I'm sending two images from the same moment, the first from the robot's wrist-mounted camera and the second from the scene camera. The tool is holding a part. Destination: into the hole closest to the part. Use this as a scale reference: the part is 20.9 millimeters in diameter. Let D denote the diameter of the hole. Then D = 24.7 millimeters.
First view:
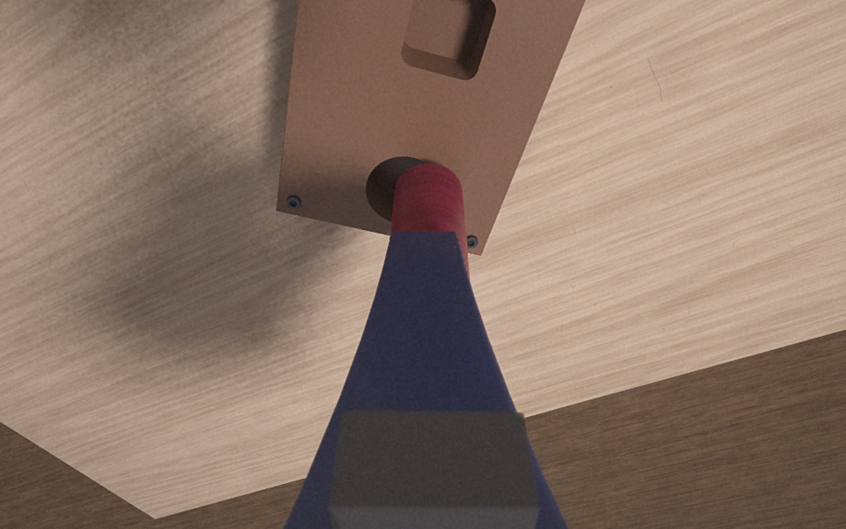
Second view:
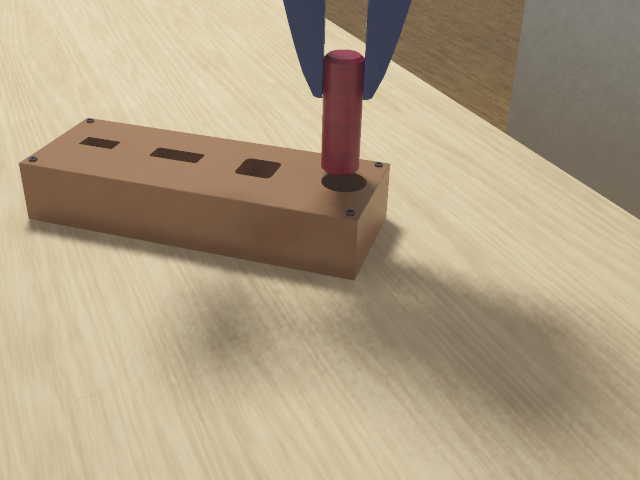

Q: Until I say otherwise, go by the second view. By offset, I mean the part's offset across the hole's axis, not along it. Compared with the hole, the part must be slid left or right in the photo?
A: Right
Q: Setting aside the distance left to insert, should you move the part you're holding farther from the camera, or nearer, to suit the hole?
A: Nearer
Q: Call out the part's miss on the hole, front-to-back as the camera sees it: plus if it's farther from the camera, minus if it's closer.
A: +8 mm
